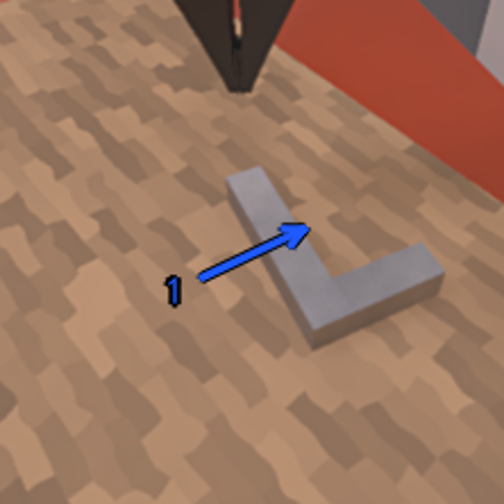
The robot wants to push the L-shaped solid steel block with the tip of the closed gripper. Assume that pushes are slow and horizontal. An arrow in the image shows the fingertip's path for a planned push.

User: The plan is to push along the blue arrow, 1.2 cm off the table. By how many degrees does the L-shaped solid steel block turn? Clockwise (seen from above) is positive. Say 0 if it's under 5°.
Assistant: 28
